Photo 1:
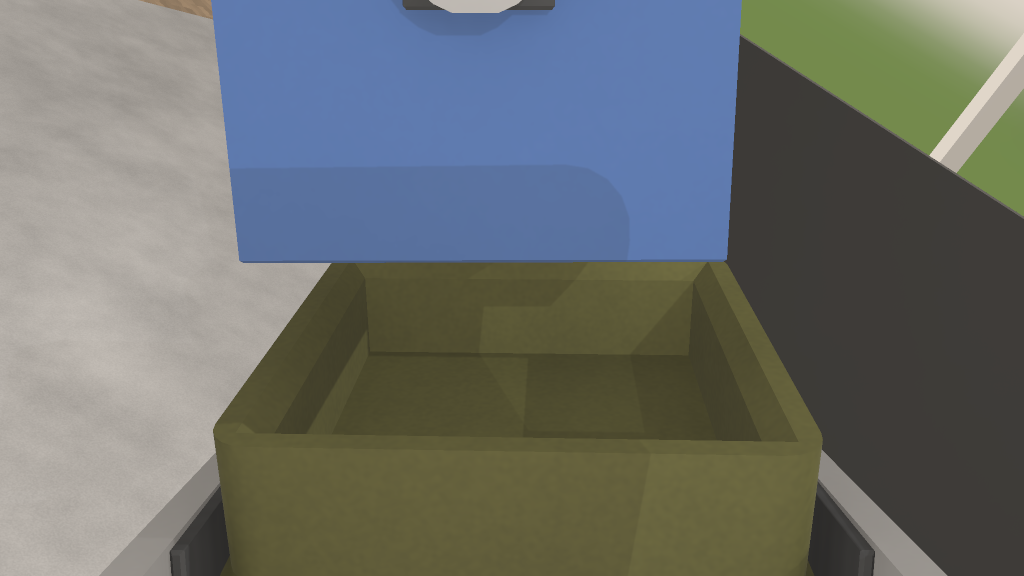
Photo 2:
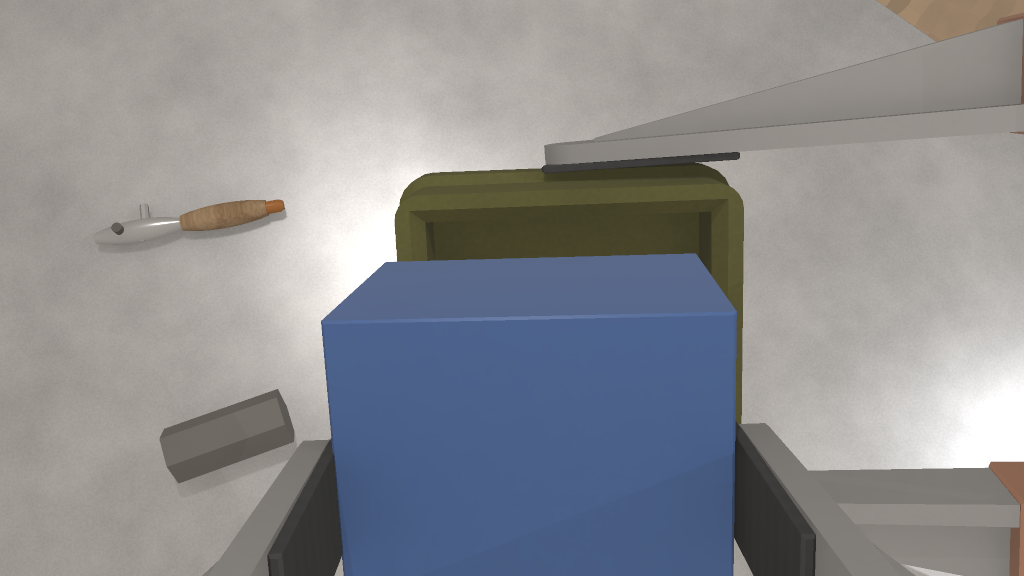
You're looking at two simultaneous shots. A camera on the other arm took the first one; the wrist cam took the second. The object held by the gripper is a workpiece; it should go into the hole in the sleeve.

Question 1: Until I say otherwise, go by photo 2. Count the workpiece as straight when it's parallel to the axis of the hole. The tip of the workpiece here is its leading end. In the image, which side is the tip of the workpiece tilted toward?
Right
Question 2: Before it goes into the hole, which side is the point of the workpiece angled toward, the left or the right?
It's angled toward the right.
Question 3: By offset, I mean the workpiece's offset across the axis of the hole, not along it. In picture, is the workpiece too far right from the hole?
No
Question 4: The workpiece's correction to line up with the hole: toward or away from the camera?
Toward
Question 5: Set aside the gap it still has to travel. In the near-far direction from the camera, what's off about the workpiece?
It's too far from the camera.
